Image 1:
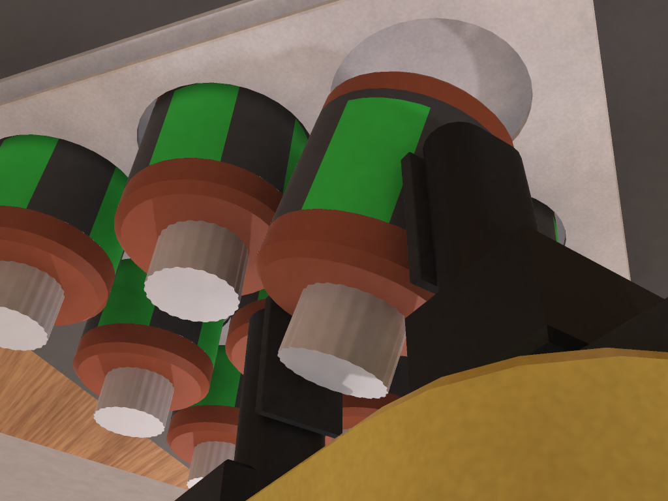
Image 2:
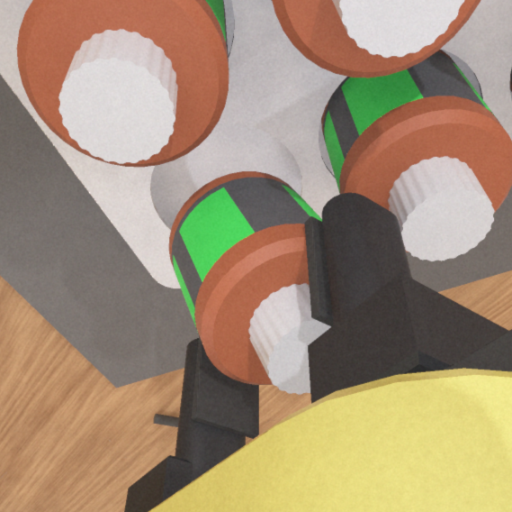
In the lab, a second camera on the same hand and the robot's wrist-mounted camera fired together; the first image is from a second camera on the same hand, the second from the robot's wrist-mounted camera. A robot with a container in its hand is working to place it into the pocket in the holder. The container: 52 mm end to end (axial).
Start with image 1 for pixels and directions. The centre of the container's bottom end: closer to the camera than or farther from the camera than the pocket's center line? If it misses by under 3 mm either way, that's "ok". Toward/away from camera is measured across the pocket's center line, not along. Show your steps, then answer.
Image 1: leading end at (418, 135), pocket at (429, 105)
Image 2: leading end at (238, 237), pocket at (227, 192)
Let g be the gap along the axis, d the offset away from image 1's camera, and s the offset to the right in image 1
s ≈ -2.2 mm
In image 1 it looks 5.8 mm out along the axis: 0.64 g + 0.77 d + 0.01 s = 5.8
In image 2 it looks 12.0 mm out along the axis: 0.58 g - 0.81 d + 0.07 s = 12.0
Solving: g = 14.6 mm, d = -4.6 mm
Answer: Closer
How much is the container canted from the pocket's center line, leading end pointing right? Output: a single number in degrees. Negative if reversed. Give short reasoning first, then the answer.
Leading end at (418, 135)
50 mm back along its center line: (335, 363)
If it were straight, that would be at (415, 354)
The difference has a component of 82.7 px left
At about 6.17 px/mm, that's 82.7 / 6.17 = 13.4 mm
Its back end leans asin(13.4 / 50) = 16° that way, so its leading end points right
Answer: 16
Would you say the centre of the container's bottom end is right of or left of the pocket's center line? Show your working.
Leading end at (418, 135), pocket at (429, 105)
Gap along the axis ≈ 14.5 mm
Pushed straight in, it lands at (418, 88)
Its miss has a component of 10.4 px left
Scale that way ≈ 4.71 px/mm
Offset = 10.4 / 4.71 = 2.2 mm
Answer: Left
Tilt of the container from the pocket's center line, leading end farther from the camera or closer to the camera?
Closer
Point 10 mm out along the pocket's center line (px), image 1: (429, 137)
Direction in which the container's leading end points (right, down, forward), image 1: [0.33, -0.84, 0.43]
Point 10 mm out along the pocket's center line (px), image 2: (228, 214)
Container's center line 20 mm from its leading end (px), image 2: (262, 274)
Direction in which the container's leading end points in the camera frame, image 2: [-0.31, -0.53, 0.79]
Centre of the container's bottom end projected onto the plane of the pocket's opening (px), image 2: (236, 205)
